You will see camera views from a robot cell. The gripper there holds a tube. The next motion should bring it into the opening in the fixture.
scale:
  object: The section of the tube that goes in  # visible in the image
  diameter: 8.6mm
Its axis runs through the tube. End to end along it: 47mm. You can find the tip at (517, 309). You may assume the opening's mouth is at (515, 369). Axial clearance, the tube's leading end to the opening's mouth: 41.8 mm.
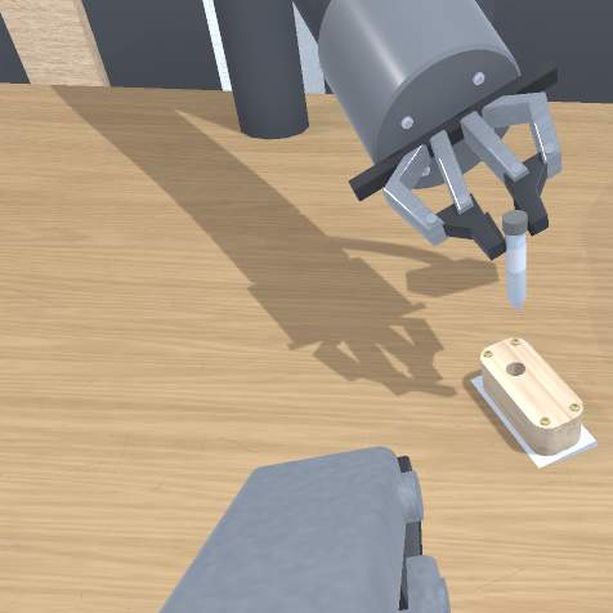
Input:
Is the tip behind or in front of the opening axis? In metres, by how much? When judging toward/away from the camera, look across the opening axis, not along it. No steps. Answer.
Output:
0.0035 m in front

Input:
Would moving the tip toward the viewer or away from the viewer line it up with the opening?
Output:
away

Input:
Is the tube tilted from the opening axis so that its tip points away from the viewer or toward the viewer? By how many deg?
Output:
0°

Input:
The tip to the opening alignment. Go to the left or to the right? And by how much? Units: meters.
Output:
0.0016 m left

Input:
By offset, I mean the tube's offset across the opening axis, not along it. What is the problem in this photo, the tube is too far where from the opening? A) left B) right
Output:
B

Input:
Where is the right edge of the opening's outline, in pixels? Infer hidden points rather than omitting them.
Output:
(525, 368)

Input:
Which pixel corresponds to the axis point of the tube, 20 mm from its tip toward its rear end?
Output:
(516, 272)

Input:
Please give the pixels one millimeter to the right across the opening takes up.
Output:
1.9

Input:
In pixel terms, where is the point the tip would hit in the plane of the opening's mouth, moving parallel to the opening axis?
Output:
(518, 373)

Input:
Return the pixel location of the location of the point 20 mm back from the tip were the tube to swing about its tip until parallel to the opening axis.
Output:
(516, 272)
